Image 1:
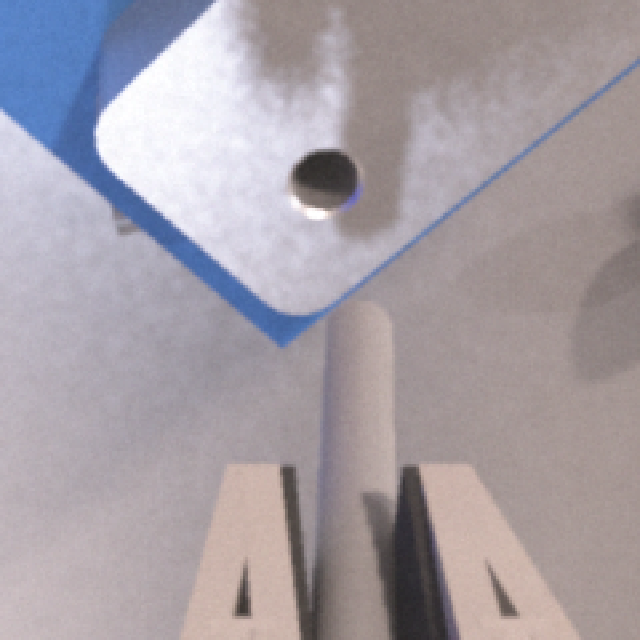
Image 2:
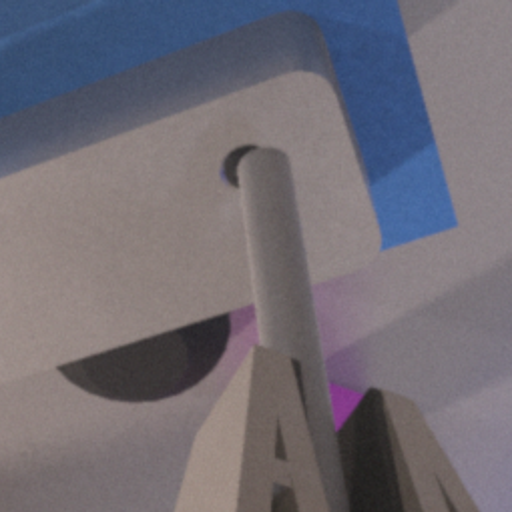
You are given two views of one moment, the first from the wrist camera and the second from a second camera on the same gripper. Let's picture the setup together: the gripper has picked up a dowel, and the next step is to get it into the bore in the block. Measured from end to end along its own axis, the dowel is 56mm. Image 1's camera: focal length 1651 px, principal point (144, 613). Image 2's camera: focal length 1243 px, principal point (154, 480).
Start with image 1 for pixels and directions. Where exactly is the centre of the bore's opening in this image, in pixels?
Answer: (325, 183)
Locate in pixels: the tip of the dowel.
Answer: (358, 331)
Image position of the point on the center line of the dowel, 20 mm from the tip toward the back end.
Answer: (356, 445)
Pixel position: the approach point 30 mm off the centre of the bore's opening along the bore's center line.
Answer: (354, 379)
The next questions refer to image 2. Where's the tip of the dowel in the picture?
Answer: (264, 168)
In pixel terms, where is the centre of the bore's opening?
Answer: (249, 170)
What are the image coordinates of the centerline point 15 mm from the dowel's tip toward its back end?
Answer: (278, 263)
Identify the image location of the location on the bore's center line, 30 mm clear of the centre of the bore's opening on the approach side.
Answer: (264, 317)
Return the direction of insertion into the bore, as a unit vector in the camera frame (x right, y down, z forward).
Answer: [0.00, -0.71, 0.71]
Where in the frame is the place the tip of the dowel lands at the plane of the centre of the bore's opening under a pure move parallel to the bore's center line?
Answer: (257, 111)
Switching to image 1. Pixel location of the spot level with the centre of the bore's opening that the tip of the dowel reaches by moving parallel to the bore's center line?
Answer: (346, 252)
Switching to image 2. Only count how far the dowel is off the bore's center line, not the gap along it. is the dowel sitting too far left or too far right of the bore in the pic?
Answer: too far right
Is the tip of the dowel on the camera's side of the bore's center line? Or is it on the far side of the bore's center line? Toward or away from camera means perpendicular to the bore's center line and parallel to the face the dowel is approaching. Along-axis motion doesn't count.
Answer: camera's side
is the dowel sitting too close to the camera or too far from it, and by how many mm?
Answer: too close to the camera, 8 mm
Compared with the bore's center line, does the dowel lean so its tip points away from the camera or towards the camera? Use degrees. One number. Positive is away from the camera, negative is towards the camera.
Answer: -10
